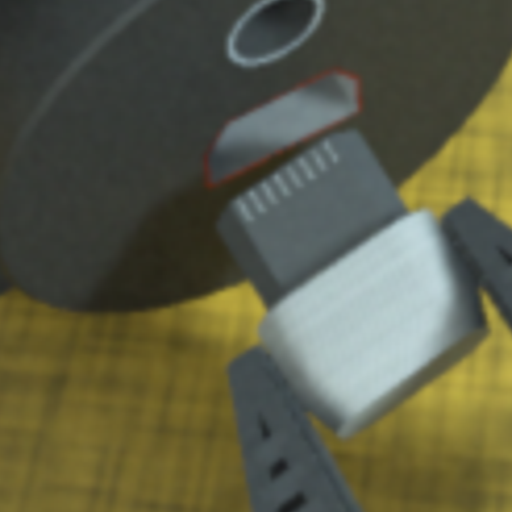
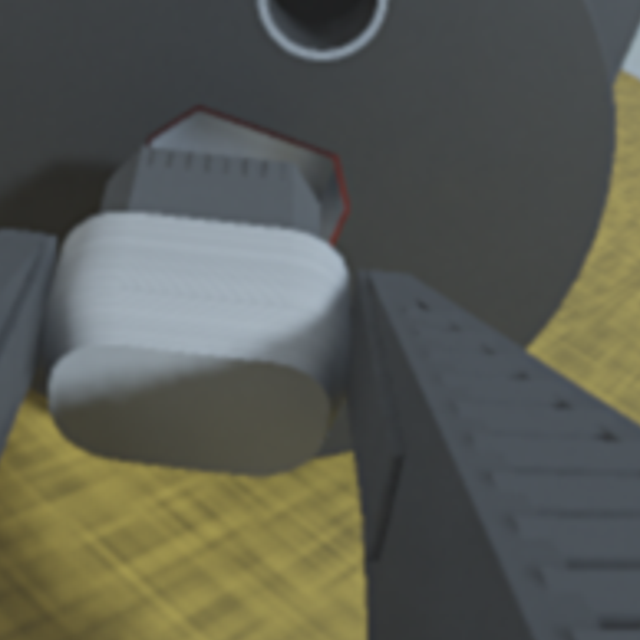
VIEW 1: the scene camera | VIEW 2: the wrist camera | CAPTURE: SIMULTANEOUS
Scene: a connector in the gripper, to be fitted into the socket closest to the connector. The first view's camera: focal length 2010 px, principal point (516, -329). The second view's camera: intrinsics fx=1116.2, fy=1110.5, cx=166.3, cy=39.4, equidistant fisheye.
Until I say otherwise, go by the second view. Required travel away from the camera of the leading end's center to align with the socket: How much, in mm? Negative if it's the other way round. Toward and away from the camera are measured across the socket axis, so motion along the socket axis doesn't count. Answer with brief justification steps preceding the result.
The second view: leading end at (212, 201), socket at (245, 184)
The first view: leading end at (287, 178), socket at (283, 122)
Let g be the gap along the axis, d the offset away from the second view's camera, and s the offset to the right in the second view
s ≈ -3.7 mm
In the second view it looks 2.0 mm out along the axis: 0.38 g + 0.93 d + 0.03 s = 2.0
In the first view it looks 6.9 mm out along the axis: 0.88 g + 0.48 d - 0.02 s = 6.9
Solving: g = 8.4 mm, d = -1.2 mm
Answer: +1.2
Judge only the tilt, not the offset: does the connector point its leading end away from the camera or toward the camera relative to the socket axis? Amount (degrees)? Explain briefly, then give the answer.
If it were straight, the connector would be seen about 23° from end-on
It's seen about 34° from end-on
Its back end leans 34 - 23 = 11° away from the camera, so its leading end points toward the camera
Answer: Toward, 11°
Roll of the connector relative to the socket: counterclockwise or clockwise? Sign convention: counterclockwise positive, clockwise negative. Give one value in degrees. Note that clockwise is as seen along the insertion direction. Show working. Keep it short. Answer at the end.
Across its leading end, its midline runs from (108, 189) to (317, 212)
Matched to the socket, that would run from (112, 167) to (310, 233)
So it's rolled about 14° counterclockwise
Answer: +14
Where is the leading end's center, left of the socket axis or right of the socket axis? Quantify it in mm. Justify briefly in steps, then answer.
Leading end at (212, 201), socket at (245, 184)
Gap along the axis ≈ 8.4 mm
Pushed straight in, it lands at (216, 173)
Its miss has a component of 30.6 px left
Scale that way ≈ 8.37 px/mm
Offset = 30.6 / 8.37 = 3.7 mm
Answer: Left, 3.7 mm
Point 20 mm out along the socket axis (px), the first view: (350, 228)
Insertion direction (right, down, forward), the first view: [-0.54, -0.62, 0.57]
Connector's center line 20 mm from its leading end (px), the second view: (199, 314)
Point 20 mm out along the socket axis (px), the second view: (242, 257)
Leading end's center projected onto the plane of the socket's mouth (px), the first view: (260, 134)
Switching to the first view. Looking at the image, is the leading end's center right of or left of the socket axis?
Left
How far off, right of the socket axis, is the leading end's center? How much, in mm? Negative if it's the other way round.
-3.7
